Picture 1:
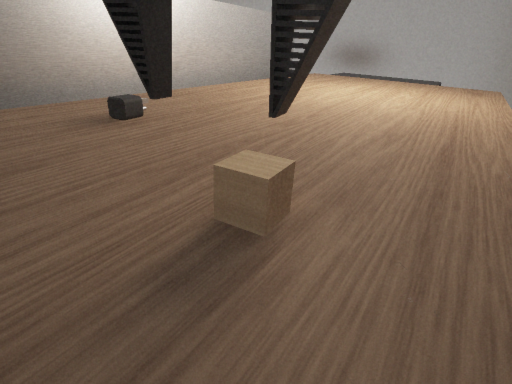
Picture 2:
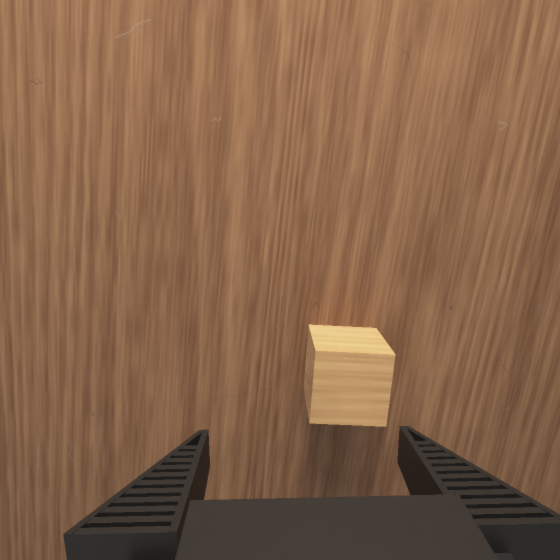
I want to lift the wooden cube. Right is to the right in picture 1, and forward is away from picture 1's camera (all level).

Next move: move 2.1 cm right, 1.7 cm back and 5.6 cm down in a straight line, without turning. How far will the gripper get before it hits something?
All the way
